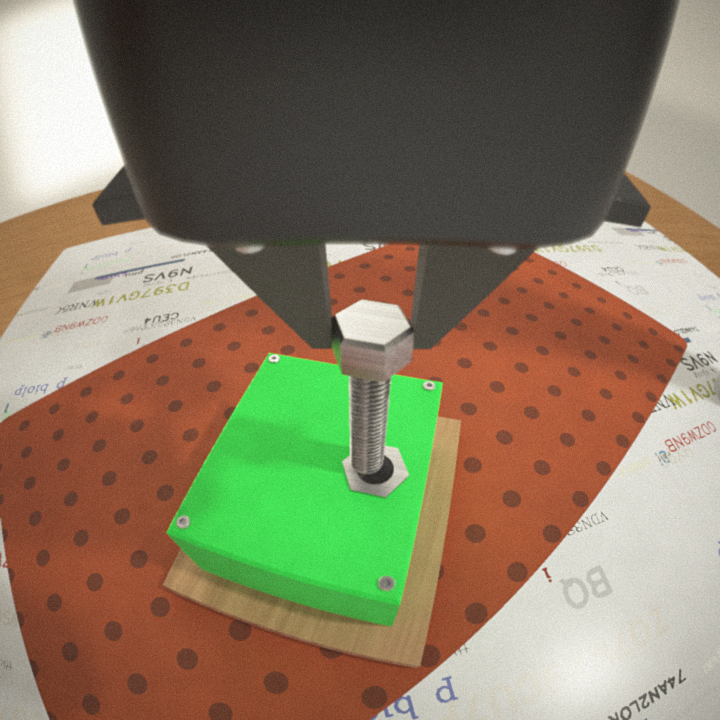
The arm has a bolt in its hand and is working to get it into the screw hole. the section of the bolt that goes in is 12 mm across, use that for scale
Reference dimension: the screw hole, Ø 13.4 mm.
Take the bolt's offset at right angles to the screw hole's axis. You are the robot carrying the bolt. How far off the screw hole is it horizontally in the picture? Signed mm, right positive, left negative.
-3.1 mm
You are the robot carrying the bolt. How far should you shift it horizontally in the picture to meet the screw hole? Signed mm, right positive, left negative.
+3.1 mm
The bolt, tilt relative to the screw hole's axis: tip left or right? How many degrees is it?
Left, 1°
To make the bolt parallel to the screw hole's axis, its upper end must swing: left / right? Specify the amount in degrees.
Left, 1°
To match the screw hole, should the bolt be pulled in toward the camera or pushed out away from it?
Pulled in
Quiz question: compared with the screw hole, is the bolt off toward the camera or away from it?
Away from it
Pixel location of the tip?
(366, 461)
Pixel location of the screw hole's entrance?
(375, 468)
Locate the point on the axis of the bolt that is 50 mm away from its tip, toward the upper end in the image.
(370, 356)
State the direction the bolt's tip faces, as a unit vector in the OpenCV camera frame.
[-0.01, 0.74, 0.68]
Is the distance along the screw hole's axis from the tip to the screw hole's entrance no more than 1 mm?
Yes
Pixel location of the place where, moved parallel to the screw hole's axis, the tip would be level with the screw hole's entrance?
(366, 461)
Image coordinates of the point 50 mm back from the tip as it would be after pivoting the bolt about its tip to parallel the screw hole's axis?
(367, 356)
